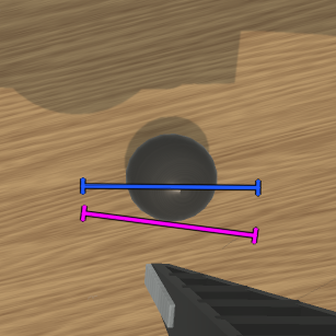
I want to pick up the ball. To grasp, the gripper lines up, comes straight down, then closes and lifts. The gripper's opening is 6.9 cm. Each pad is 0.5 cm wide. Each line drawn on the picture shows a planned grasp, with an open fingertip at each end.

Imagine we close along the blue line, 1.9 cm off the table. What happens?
It's held firmly, and lifts cleanly.
